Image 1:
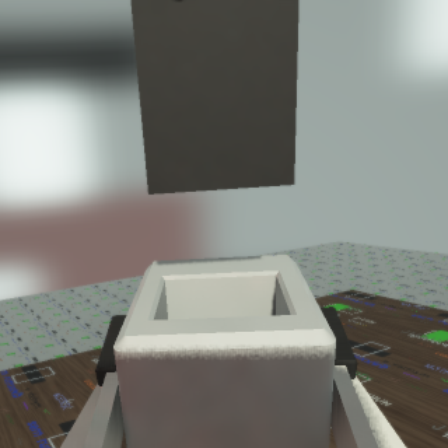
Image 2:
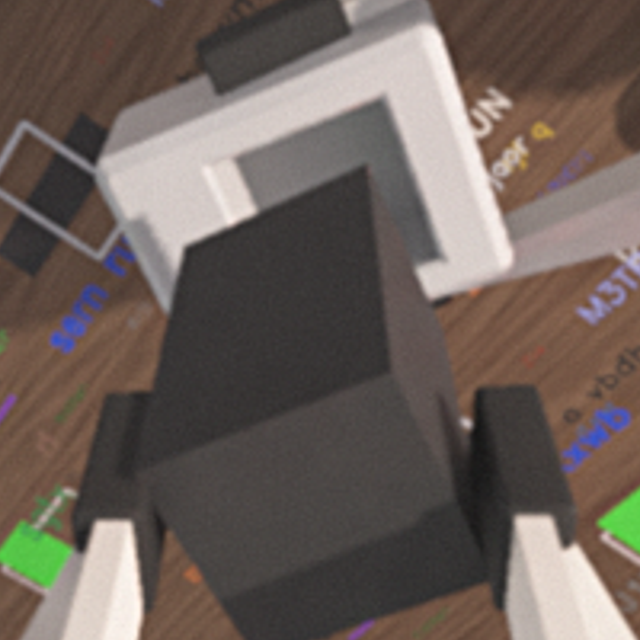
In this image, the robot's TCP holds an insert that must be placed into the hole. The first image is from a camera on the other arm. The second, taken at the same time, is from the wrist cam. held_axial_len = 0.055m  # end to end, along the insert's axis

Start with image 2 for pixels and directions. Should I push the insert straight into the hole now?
Not yet. Roll the insert 3° clockwise, as seen from its tail end. Shift the insert 0.2 cm right and 0.1 cm towards the camera. Then guide it straight in.
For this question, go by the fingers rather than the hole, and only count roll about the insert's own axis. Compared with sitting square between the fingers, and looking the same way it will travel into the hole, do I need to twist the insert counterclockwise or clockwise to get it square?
clockwise
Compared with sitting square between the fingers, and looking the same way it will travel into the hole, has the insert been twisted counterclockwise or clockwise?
counterclockwise
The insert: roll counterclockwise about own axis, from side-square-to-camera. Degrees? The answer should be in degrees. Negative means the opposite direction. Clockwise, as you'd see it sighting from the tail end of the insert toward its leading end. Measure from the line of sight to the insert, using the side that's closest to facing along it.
24
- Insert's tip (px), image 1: (216, 180)
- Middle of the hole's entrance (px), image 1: (220, 292)
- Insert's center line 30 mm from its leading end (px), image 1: (211, 17)
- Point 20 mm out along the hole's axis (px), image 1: (217, 204)
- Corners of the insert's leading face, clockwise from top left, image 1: (156, 177), (271, 169), (294, 184), (148, 194)
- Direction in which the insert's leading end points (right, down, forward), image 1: [0.07, 0.91, 0.41]
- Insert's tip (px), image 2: (315, 289)
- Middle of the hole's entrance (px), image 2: (327, 216)
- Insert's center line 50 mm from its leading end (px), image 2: (318, 498)
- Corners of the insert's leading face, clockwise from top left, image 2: (183, 245), (367, 162), (443, 331), (270, 400)
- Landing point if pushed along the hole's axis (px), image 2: (315, 220)
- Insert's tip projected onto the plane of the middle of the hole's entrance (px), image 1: (220, 289)
